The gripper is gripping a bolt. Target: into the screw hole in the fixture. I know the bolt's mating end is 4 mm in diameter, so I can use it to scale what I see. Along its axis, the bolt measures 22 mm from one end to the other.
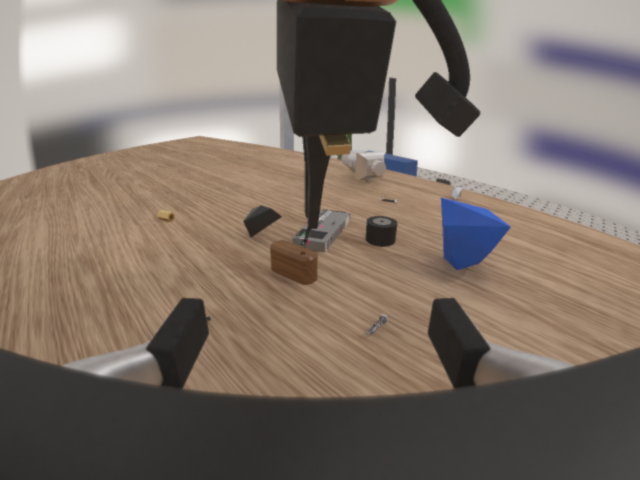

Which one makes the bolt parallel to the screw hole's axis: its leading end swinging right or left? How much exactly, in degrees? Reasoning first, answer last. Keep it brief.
Leading end at (304, 243)
10 mm back along its center line: (307, 231)
If it were straight, that would be at (304, 232)
The difference has a component of 3.5 px right
At about 1.27 px/mm, that's 3.5 / 1.27 = 2.8 mm
Its top leans asin(2.8 / 10) = 16° that way, so its leading end points left
Answer: right, 16°

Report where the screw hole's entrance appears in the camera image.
(302, 252)

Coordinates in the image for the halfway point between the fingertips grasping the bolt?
(310, 220)

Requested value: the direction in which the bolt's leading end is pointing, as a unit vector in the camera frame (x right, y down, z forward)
[-0.26, 0.96, 0.00]

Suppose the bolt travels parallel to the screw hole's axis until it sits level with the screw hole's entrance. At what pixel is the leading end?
(304, 253)
